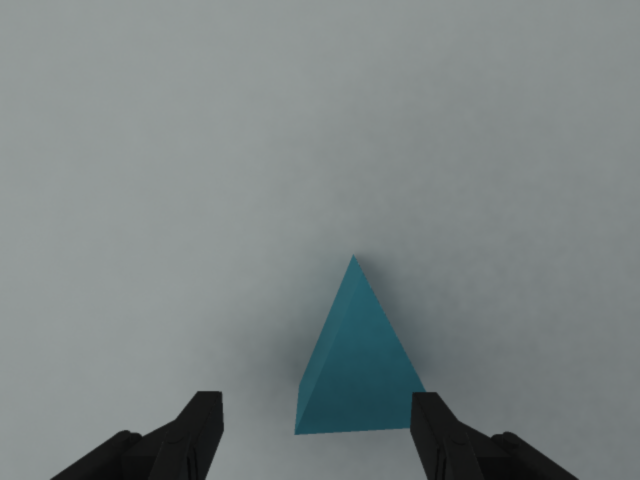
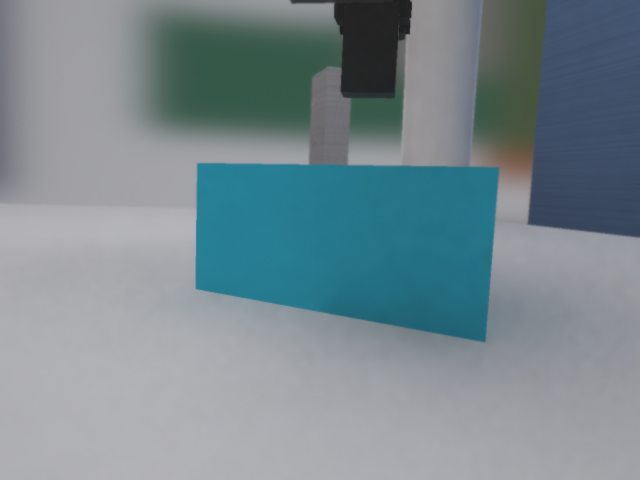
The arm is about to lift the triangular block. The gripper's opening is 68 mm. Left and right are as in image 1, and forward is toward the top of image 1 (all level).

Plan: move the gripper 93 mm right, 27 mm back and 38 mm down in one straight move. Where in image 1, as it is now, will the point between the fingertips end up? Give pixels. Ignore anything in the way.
[506, 406]

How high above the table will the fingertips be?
21 mm

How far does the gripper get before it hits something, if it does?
About 64 mm

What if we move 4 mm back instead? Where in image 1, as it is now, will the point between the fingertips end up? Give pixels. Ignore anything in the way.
[317, 421]

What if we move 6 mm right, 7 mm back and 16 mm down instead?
[331, 398]

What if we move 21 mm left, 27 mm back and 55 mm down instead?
[279, 384]

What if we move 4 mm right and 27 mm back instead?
[328, 474]

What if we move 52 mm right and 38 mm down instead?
[427, 355]
